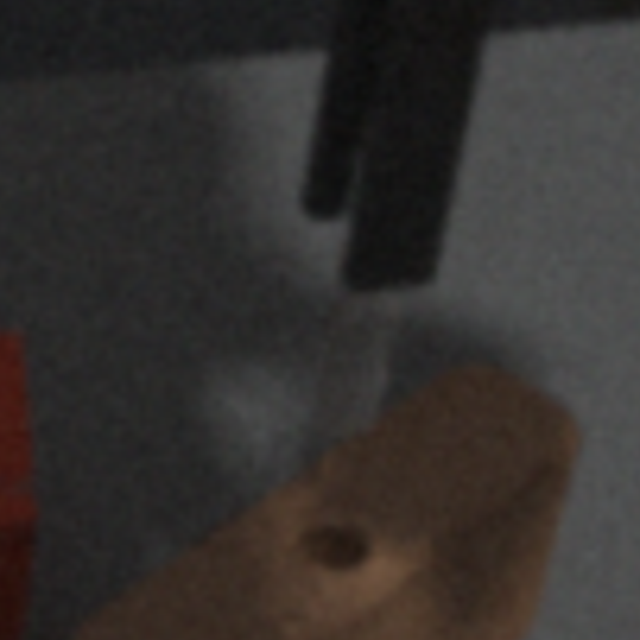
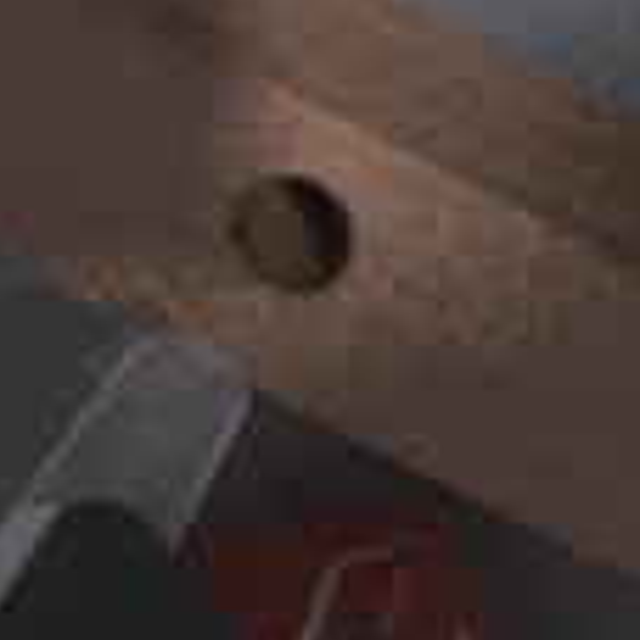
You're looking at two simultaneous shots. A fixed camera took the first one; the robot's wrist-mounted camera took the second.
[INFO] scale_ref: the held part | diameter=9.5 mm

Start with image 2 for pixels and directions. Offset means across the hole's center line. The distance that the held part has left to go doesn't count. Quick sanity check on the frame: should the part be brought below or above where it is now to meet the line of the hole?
Above
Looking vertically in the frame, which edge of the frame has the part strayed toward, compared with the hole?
The bottom edge
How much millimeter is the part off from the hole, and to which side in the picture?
3 mm to the left
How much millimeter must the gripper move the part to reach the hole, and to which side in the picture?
3 mm to the right
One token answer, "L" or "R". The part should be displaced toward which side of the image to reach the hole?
R
